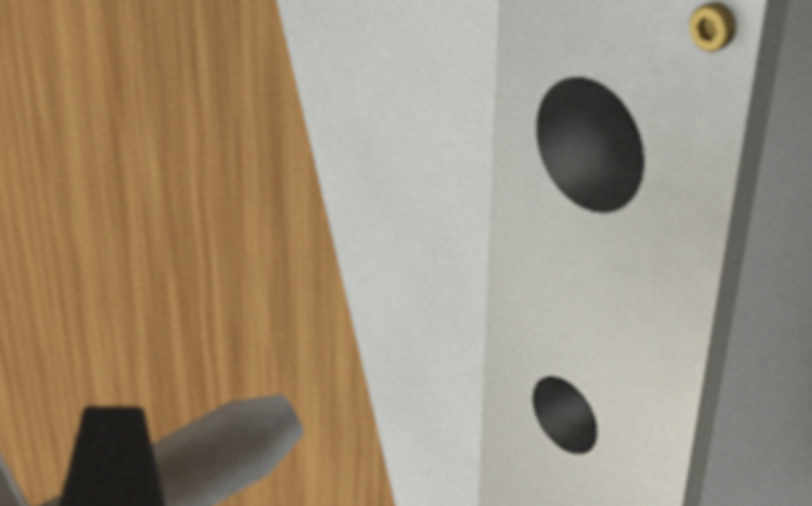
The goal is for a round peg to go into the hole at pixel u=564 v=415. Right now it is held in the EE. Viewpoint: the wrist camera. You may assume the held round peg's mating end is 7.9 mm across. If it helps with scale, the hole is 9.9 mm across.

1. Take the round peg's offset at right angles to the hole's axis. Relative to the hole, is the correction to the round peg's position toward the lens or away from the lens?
Away from the lens
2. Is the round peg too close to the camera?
Yes.
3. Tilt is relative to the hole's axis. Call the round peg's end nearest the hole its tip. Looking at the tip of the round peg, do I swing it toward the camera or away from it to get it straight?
Away
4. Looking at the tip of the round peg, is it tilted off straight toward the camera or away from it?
Toward
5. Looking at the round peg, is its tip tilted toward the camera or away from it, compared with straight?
toward
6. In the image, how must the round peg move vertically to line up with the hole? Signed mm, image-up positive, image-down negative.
-13.8 mm
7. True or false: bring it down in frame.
True
